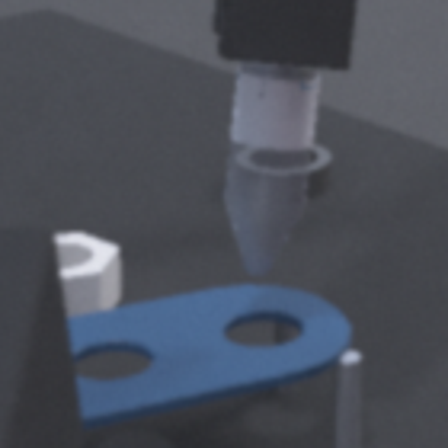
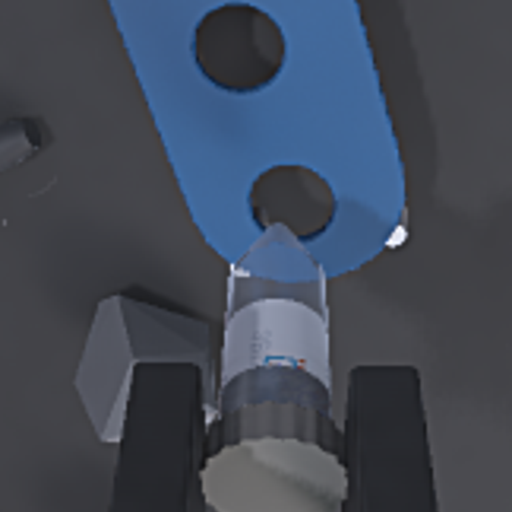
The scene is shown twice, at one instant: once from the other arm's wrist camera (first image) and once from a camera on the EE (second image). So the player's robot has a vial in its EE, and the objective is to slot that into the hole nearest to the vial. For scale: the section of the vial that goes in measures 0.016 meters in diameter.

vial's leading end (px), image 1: (257, 272)
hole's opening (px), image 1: (262, 328)
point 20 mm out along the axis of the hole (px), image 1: (261, 237)
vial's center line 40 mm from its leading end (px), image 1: (278, 79)
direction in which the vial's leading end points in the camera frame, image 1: [-0.12, 0.98, 0.15]
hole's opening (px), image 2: (290, 204)
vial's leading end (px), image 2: (278, 232)
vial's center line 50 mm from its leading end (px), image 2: (274, 451)
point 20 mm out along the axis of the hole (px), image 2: (278, 258)
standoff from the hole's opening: 12.9 mm
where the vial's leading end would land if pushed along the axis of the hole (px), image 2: (286, 199)
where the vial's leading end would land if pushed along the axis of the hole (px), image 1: (257, 330)
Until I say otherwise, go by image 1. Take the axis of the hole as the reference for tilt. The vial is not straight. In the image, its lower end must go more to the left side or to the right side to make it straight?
right
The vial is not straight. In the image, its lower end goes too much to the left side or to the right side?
left
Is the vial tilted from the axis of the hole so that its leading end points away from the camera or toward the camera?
toward
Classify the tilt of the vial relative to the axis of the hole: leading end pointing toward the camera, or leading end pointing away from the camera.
toward
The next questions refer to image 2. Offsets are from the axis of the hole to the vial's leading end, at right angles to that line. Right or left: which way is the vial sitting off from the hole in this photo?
left
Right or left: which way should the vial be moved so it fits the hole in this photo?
right
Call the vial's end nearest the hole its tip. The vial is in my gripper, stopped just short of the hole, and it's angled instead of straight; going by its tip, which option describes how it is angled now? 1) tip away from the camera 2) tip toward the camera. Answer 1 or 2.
2
